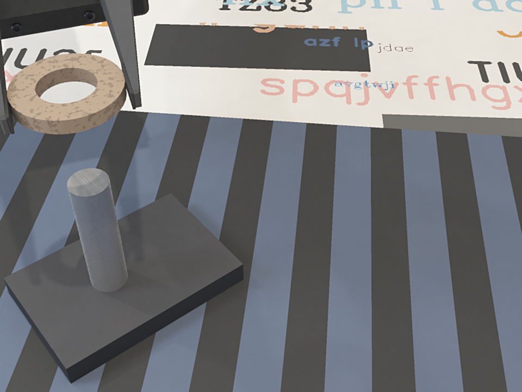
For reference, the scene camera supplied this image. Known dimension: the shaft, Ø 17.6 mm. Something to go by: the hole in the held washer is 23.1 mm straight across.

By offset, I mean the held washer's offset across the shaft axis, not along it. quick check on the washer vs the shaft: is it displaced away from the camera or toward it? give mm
away from the camera, 2.0 mm
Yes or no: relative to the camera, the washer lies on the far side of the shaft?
Yes
